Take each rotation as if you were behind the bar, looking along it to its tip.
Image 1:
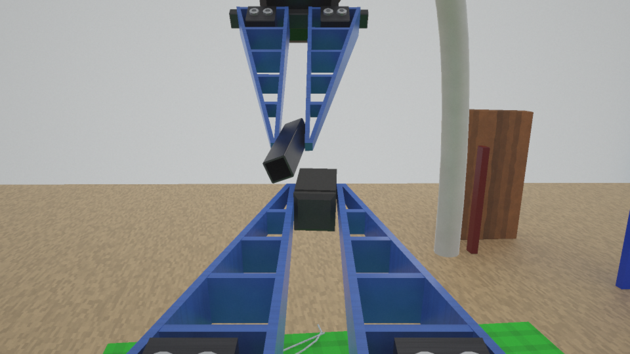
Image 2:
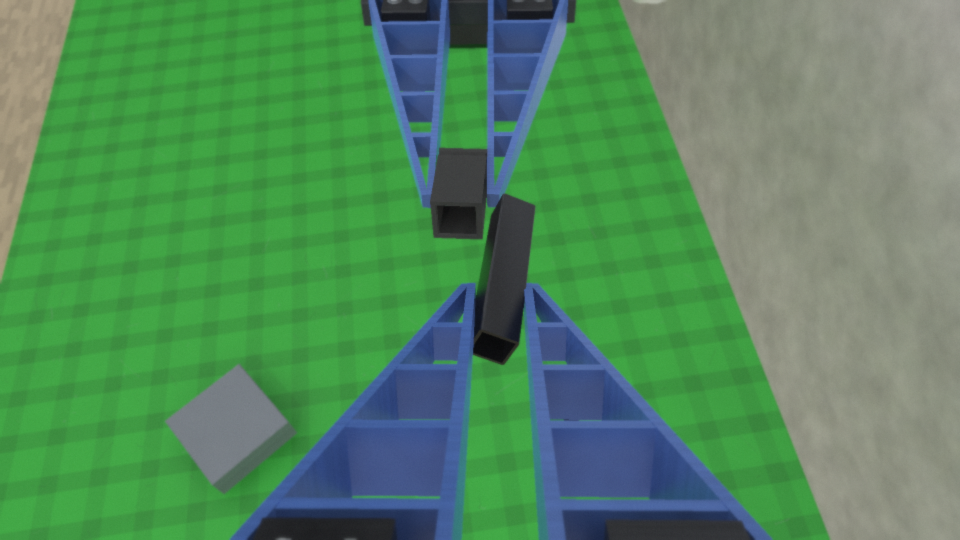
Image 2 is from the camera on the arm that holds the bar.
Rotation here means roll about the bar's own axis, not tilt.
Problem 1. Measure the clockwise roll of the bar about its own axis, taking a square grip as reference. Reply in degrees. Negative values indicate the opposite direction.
+23
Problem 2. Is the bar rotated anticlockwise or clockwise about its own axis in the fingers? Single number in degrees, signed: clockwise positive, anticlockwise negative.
+23
